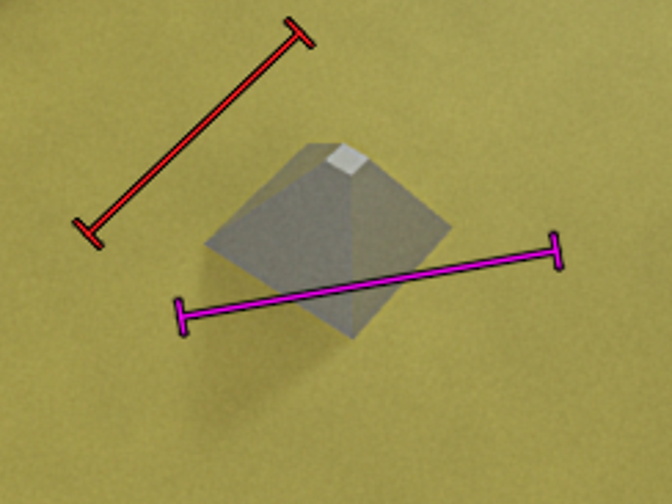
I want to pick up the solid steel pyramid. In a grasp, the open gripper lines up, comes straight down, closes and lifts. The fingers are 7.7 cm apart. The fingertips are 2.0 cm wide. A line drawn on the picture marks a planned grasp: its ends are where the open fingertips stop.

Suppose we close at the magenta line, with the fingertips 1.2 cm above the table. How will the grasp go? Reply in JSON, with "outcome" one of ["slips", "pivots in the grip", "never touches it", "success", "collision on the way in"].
{"outcome": "slips"}
